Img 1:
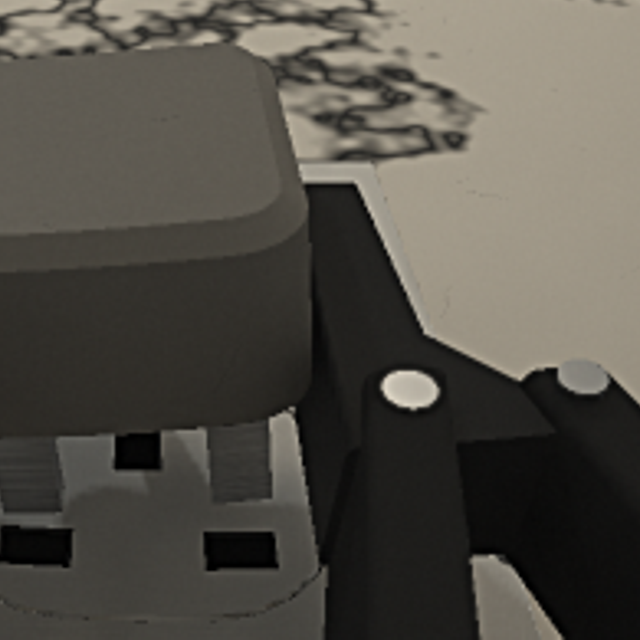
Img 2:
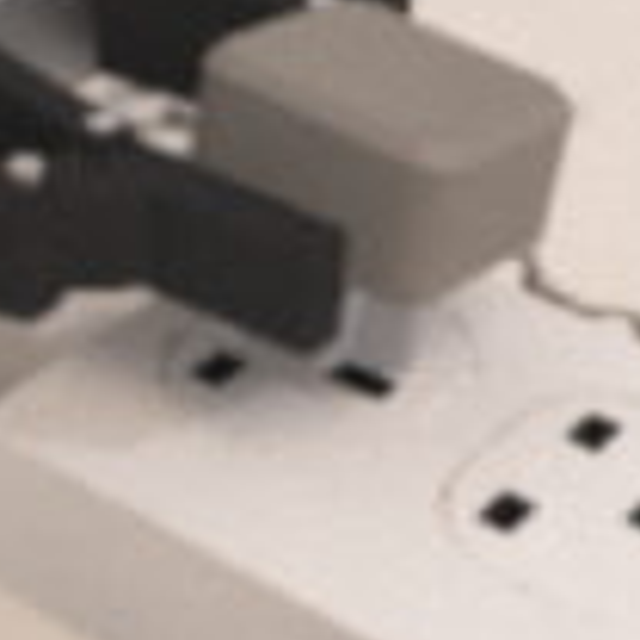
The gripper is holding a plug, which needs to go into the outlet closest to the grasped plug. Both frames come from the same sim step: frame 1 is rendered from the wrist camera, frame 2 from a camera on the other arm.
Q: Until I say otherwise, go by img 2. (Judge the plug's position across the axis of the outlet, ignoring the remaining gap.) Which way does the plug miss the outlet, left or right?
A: right
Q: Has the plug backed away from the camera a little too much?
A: No
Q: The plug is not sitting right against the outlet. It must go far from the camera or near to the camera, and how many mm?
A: Far from the camera, by 1.6 mm.
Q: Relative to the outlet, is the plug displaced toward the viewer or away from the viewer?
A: Toward the viewer
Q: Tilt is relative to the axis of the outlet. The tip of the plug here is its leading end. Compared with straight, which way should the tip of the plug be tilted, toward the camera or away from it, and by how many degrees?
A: Away from the camera, 5°
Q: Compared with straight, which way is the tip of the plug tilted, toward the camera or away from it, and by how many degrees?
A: Toward the camera, 5°
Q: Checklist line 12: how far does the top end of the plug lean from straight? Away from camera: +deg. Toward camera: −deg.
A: 5°
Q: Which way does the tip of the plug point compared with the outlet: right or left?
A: Left
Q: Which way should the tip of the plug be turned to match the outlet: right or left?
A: Right
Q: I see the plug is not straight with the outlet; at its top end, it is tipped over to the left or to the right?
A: It is tipped to the right.
